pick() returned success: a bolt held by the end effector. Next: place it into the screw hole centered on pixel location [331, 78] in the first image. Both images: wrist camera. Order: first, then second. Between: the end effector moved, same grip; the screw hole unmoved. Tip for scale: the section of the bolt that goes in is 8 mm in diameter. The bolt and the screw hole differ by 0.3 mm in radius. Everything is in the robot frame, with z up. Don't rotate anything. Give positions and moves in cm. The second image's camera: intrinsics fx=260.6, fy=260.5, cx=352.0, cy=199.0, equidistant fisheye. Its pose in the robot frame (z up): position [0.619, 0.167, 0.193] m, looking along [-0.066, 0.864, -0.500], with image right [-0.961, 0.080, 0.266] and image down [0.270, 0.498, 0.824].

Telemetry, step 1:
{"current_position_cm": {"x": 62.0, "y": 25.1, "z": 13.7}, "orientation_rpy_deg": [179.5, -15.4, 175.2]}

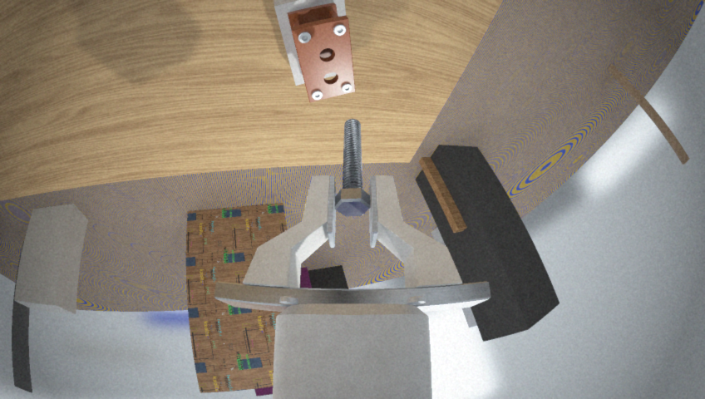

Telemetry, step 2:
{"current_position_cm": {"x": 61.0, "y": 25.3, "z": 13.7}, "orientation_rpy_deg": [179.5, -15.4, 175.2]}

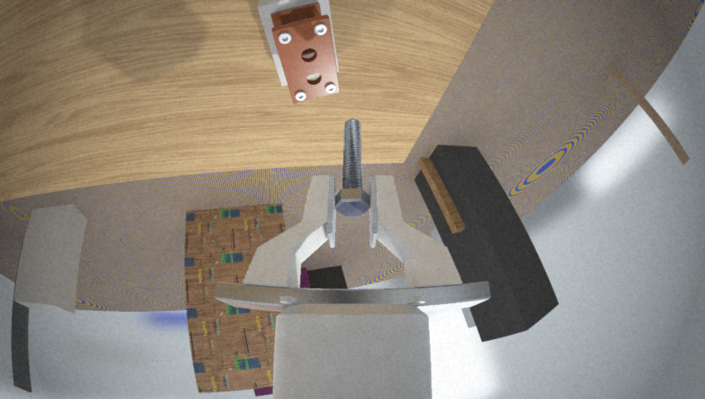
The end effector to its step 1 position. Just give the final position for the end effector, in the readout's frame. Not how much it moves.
{"x": 62.0, "y": 25.1, "z": 13.7}
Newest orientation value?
[179.5, -15.4, 175.2]
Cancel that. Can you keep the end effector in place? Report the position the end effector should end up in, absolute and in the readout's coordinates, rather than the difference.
{"x": 61.0, "y": 25.3, "z": 13.7}
